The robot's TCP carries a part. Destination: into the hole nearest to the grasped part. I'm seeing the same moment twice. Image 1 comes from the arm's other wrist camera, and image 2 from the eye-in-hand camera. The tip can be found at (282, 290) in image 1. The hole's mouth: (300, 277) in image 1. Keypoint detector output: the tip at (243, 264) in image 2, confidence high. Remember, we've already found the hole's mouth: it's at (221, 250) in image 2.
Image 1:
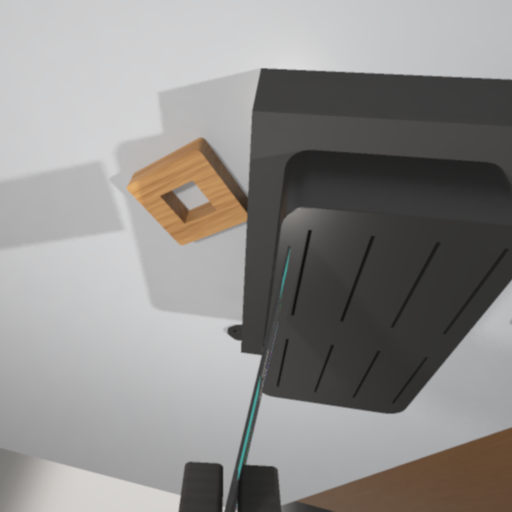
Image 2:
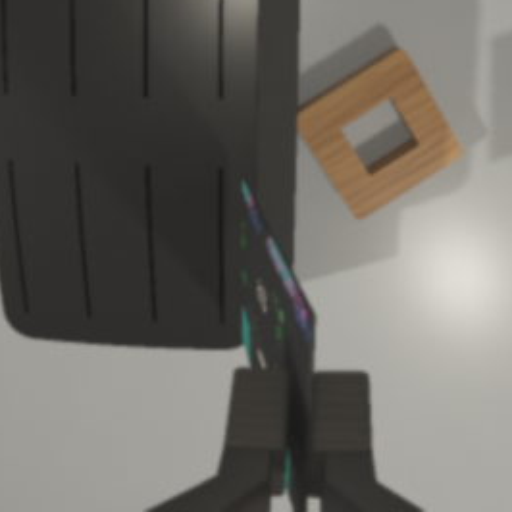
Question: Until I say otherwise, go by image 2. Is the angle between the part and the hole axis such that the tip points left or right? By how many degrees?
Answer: 7° left
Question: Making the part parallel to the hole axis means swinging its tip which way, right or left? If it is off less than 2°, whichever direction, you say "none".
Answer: Right
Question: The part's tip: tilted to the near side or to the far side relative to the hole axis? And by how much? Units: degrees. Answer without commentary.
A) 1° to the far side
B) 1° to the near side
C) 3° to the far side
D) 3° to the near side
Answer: C
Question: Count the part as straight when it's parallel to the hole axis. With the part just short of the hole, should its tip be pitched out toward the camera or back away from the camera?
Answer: Out toward the camera
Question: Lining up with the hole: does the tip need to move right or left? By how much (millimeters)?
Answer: 7.1 mm left
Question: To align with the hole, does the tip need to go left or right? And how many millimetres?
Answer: 7.1 mm left
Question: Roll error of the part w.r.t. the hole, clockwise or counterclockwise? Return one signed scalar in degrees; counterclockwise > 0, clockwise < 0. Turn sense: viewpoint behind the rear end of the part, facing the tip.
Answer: 0
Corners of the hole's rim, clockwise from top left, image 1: (307, 231), (311, 231), (294, 314), (291, 314)
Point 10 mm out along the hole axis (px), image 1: (299, 297)
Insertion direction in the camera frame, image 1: [0.16, -0.71, 0.68]
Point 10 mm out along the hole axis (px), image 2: (220, 263)
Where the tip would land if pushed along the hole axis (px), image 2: (243, 252)
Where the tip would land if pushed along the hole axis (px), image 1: (283, 274)
